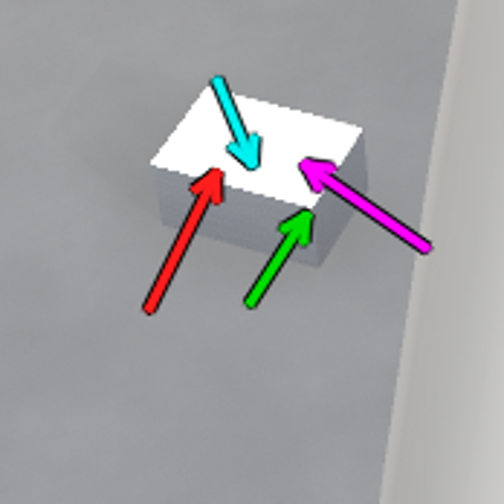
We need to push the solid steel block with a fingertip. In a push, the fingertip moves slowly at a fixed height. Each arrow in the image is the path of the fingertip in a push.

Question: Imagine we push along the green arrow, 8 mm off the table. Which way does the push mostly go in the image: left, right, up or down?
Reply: up

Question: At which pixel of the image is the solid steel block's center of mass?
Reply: (262, 176)

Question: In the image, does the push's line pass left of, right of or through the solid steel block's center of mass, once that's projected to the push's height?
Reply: Right of it

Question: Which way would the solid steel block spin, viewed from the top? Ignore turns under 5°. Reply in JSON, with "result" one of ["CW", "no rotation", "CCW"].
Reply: {"result": "CCW"}
